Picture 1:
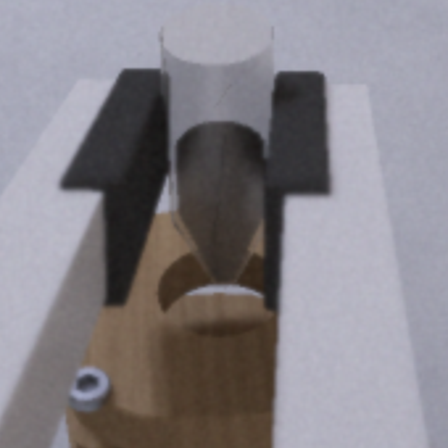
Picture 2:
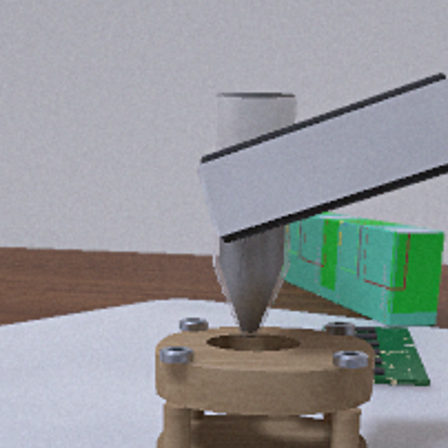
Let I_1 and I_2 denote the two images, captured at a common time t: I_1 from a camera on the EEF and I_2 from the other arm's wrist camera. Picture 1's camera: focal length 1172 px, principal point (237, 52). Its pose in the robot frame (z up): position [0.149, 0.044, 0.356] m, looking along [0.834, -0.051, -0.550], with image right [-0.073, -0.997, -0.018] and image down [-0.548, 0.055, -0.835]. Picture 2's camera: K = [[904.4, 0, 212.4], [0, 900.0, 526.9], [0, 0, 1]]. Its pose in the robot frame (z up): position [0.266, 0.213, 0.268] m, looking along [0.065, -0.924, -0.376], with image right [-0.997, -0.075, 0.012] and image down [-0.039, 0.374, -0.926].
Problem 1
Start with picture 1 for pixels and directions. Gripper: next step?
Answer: It's lined up and straight, so push it straight in.

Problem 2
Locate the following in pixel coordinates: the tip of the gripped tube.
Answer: (224, 279)

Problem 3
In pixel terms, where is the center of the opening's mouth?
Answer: (220, 289)

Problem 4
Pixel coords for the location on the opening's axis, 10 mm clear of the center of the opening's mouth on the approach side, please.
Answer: (218, 236)

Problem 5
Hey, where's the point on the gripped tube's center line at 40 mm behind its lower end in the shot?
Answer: (216, 44)

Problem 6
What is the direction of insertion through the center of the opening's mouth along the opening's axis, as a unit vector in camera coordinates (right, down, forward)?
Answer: [0.02, 0.83, 0.55]

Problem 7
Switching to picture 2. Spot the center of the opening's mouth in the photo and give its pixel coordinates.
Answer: (253, 342)

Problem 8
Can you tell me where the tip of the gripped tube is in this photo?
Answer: (249, 335)

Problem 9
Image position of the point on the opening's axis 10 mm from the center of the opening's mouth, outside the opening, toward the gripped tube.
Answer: (254, 288)

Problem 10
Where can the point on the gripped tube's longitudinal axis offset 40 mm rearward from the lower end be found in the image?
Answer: (255, 105)

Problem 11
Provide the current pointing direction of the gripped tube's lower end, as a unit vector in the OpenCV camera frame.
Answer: [-0.01, 0.93, 0.38]

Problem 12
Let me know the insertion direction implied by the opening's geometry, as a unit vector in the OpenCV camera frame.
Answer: [-0.01, 0.93, 0.38]

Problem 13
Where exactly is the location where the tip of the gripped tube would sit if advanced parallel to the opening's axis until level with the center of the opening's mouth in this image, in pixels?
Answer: (249, 341)

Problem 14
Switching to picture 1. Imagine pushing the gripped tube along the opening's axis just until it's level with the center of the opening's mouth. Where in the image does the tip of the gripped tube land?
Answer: (224, 284)
